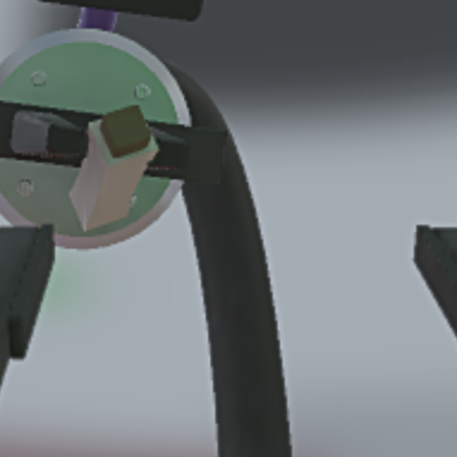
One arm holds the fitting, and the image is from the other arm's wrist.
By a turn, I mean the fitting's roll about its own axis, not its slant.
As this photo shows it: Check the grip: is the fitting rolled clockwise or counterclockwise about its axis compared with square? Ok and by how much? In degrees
27° counterclockwise
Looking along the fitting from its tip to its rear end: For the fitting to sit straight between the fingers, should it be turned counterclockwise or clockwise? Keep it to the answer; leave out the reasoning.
clockwise
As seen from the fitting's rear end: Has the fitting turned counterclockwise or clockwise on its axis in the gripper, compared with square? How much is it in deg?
27° clockwise
